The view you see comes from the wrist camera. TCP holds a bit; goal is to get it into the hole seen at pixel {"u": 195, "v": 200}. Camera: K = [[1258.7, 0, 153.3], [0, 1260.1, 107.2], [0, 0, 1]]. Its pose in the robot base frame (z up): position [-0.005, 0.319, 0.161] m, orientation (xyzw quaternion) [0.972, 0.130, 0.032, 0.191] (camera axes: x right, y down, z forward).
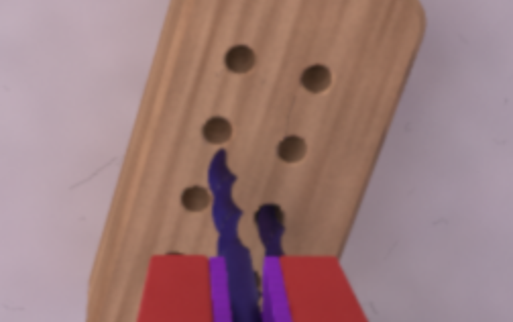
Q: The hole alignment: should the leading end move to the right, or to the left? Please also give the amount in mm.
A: left, 4.7 mm

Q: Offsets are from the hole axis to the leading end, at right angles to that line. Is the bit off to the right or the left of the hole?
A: It's off to the right.

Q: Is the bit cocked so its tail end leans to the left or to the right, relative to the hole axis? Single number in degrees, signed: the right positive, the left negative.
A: 0

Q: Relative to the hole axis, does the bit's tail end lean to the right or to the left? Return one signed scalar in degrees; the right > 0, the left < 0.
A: 0

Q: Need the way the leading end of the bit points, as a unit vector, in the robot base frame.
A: [0.00, 0.00, -1.00]

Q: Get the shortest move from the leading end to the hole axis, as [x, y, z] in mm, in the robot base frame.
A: [-0.7, -10.5, 0.0]

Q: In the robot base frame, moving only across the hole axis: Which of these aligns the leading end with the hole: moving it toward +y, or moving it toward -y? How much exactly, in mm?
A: -y, 10.5 mm

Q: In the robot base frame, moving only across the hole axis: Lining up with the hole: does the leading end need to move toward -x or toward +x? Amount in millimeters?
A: -x, 0.7 mm

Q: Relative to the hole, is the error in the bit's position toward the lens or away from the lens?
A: Toward the lens

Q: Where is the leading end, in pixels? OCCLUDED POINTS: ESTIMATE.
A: (220, 160)

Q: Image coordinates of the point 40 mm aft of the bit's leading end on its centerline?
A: (238, 288)

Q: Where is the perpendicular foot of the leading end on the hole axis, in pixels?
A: (197, 216)

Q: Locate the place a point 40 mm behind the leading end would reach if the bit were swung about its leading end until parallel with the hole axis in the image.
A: (238, 288)

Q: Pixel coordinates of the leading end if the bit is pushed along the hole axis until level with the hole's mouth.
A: (217, 145)
